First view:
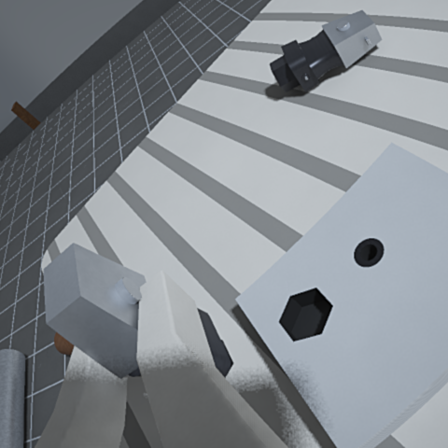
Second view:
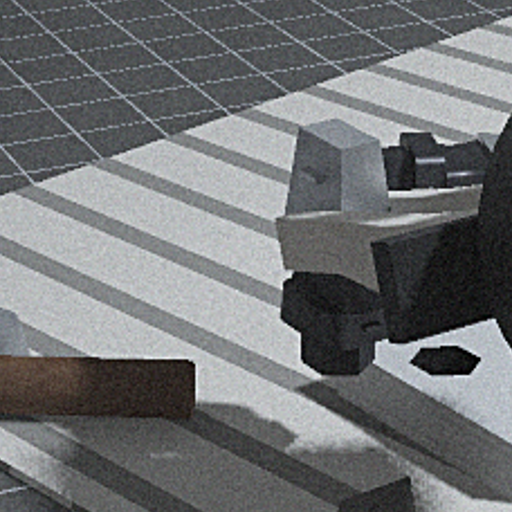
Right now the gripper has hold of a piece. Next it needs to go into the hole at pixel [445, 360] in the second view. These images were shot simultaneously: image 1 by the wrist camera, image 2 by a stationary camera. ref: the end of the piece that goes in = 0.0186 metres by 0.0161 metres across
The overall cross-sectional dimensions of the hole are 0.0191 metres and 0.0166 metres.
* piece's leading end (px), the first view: x=209, y=366
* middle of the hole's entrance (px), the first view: x=305, y=314
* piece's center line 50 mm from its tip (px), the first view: x=95, y=302
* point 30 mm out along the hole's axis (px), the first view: x=262, y=274
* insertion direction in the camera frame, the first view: [0.64, 0.60, 0.49]
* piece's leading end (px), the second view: x=337, y=361
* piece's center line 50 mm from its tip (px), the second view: x=338, y=176
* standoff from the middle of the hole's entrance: 8.6 mm
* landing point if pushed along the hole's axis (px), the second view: x=337, y=392
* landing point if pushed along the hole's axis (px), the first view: x=223, y=373

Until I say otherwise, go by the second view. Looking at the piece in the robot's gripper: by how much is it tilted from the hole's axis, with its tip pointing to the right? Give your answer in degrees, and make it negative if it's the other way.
0

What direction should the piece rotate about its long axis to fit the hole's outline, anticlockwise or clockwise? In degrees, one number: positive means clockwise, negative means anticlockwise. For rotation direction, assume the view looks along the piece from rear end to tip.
-4

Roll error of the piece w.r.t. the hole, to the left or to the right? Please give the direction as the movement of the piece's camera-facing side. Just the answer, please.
left

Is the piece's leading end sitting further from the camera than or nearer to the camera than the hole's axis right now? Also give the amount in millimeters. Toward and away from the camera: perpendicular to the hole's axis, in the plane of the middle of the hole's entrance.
nearer, 18.8 mm

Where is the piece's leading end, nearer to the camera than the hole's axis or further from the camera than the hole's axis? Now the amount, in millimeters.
nearer, 18.8 mm
